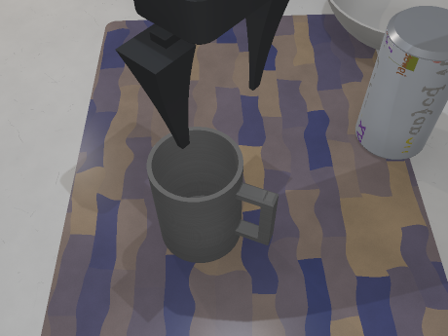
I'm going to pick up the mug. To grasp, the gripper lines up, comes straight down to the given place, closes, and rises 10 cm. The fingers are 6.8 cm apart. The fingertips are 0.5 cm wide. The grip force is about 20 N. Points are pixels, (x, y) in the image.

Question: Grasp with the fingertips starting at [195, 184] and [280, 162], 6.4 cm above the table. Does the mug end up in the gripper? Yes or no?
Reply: Yes
